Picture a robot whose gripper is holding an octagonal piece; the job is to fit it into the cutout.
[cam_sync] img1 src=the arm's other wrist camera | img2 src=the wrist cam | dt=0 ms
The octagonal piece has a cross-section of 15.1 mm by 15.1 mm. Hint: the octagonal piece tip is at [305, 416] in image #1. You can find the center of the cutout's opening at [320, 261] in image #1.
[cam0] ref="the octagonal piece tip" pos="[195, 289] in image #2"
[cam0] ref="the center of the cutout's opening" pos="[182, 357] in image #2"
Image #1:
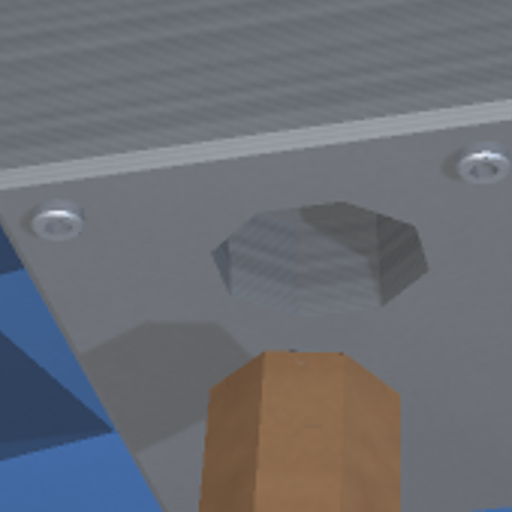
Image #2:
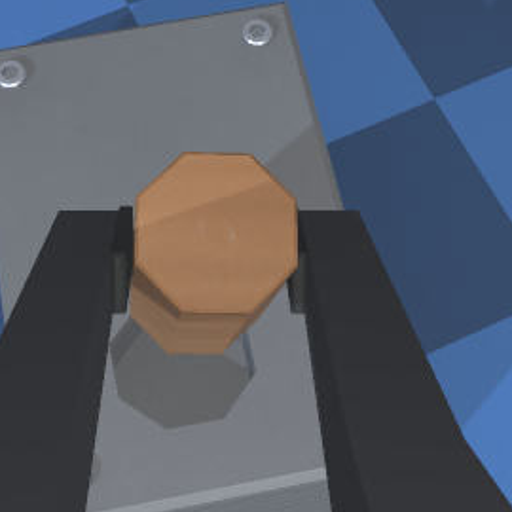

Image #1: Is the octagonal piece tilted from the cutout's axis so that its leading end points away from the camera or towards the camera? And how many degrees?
14.5° away

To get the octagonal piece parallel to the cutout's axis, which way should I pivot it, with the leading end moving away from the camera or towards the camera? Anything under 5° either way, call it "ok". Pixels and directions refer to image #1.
towards

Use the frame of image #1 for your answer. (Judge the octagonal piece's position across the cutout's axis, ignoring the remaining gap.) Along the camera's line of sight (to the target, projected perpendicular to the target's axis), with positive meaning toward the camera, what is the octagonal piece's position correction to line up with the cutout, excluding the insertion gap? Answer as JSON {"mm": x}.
{"mm": 4.2}

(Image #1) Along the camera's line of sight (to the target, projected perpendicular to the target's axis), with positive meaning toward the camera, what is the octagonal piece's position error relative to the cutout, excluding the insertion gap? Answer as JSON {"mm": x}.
{"mm": -4.2}

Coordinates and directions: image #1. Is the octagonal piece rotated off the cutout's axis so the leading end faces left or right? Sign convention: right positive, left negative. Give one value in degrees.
3.5

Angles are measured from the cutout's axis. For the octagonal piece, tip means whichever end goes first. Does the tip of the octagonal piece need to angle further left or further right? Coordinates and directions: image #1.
Further left
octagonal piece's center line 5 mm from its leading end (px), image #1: [303, 466]
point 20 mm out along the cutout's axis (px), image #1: [330, 494]
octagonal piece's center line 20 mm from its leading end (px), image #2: [205, 260]
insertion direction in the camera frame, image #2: [0.00, 0.49, 0.87]
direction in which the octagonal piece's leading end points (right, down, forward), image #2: [-0.06, 0.25, 0.96]
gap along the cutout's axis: 1.14 cm
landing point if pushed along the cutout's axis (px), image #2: [195, 325]
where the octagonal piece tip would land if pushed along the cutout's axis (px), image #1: [301, 288]
